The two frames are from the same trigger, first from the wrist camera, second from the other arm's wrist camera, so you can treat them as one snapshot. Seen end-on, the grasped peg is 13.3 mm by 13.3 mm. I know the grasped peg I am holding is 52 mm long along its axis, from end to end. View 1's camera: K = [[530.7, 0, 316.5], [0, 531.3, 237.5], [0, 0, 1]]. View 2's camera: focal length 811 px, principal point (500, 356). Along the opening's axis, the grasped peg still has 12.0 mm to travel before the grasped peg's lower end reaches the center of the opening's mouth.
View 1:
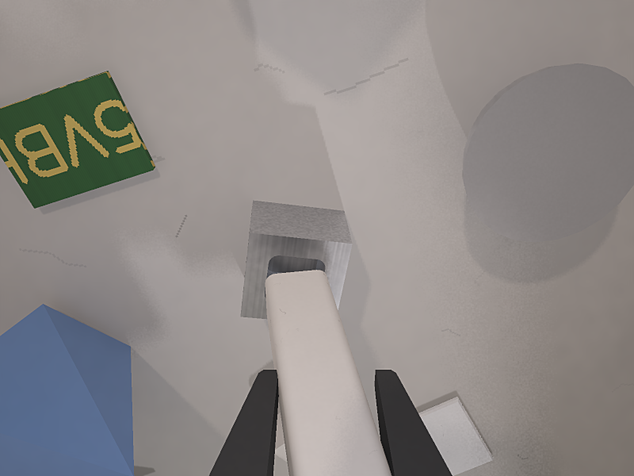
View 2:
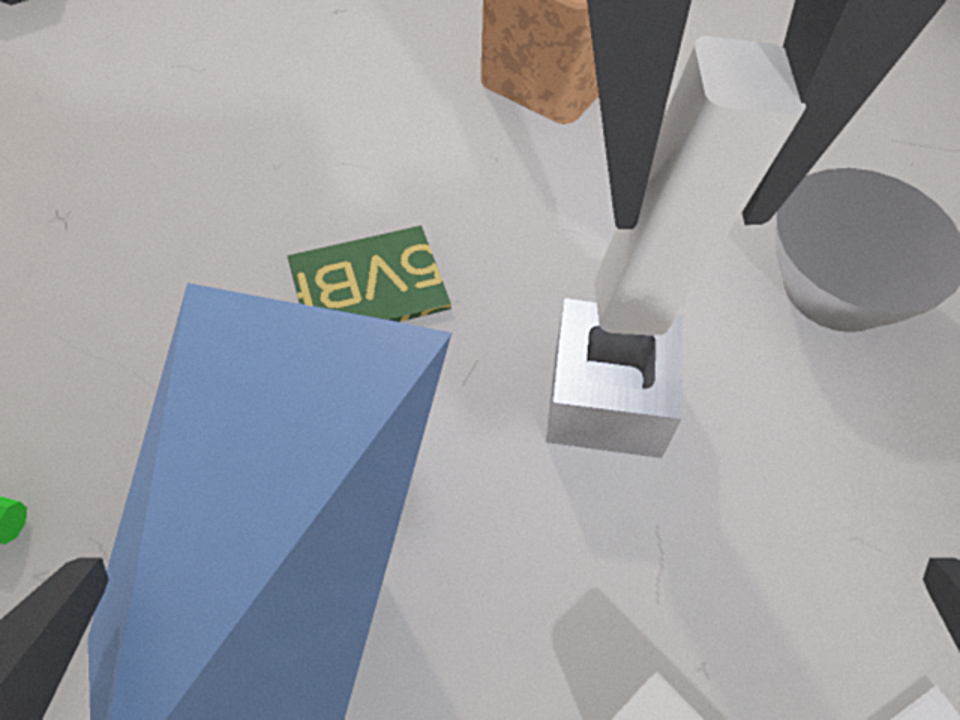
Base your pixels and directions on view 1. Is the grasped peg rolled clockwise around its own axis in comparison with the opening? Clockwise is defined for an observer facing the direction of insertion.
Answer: no

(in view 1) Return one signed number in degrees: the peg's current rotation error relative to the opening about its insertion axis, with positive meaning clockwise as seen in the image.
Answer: -8.9

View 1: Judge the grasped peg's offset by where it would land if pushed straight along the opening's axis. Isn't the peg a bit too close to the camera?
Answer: Yes

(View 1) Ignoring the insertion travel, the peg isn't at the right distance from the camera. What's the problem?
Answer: It's too close to the camera.

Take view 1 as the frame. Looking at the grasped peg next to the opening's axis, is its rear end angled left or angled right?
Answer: right

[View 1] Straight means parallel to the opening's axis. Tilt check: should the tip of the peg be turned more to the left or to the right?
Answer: right

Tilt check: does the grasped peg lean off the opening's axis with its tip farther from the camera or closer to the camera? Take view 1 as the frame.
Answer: closer

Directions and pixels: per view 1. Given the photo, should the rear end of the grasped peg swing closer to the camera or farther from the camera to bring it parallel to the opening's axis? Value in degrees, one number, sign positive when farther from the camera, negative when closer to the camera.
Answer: -1.6
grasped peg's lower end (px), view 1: (296, 297)
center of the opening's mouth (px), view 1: (294, 281)
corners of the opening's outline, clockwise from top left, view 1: (269, 254), (326, 260), (317, 306), (263, 301)
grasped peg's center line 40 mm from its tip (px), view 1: (332, 453)
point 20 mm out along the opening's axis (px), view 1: (297, 335)
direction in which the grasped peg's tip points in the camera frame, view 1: [-0.17, -0.50, 0.85]
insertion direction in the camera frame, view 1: [-0.06, -0.48, 0.87]
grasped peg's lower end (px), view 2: (631, 303)
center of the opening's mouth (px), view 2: (620, 356)
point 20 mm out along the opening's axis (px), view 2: (640, 295)
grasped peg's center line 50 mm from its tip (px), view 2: (741, 89)
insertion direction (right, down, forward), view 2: [-0.05, 0.53, 0.85]
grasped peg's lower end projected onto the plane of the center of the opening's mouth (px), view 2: (619, 339)
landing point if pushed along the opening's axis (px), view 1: (295, 267)

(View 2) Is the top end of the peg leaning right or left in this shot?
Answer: Right.

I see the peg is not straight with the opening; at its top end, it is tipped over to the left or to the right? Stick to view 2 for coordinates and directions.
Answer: It is tipped to the right.

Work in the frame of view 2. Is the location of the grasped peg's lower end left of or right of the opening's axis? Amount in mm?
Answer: left, 1.2 mm

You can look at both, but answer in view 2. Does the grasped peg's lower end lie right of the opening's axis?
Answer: no

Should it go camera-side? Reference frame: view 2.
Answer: Yes.

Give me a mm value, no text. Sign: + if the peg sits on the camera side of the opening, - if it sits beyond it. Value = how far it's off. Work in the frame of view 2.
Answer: -3.7
